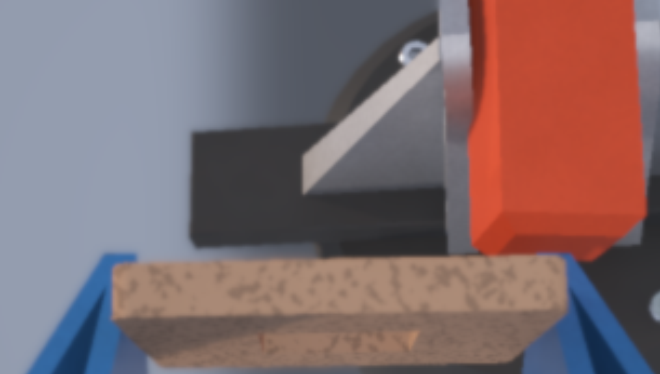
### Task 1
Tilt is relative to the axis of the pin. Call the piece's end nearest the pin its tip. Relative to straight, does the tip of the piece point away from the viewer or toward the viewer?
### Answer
toward
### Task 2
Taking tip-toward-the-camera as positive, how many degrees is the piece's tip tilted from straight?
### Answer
2 degrees
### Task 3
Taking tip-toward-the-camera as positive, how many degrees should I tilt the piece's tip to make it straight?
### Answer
-2 degrees
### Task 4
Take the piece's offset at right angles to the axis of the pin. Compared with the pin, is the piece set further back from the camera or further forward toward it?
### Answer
Further forward
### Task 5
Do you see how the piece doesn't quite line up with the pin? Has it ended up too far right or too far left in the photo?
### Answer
It's ended up too far left.
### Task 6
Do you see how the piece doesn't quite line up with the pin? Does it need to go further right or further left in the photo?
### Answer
It needs to go further right.
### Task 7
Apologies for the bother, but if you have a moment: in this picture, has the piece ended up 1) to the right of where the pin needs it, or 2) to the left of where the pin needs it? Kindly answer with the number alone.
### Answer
2
